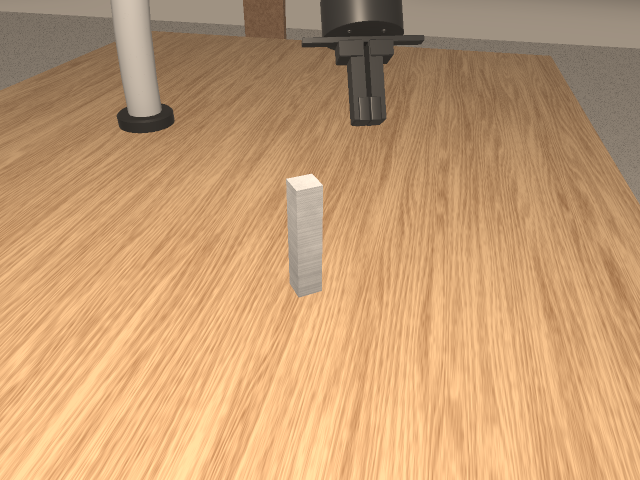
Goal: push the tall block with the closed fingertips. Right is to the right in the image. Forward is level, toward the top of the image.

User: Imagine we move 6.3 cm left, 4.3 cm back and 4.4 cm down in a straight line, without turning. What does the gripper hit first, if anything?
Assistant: Nothing
